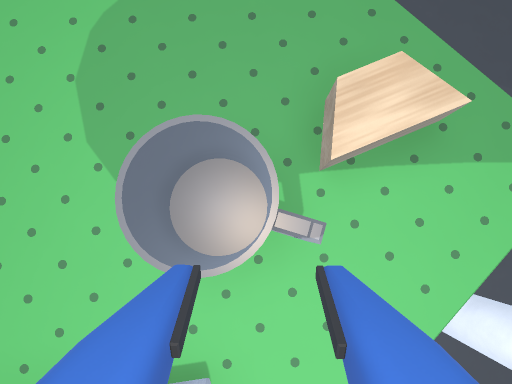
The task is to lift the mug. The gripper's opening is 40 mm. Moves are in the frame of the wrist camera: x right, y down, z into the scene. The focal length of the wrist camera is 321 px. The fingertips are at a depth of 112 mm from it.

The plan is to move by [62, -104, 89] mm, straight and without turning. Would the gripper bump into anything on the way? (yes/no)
no
